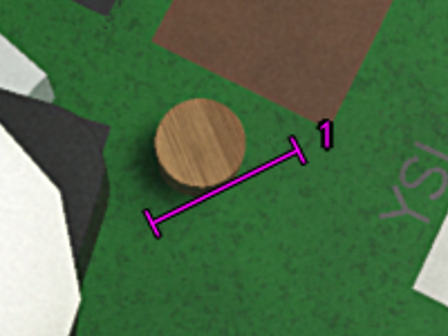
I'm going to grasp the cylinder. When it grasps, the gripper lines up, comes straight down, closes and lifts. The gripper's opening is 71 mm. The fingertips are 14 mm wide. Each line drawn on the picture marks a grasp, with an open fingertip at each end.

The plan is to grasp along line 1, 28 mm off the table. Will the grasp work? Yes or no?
No
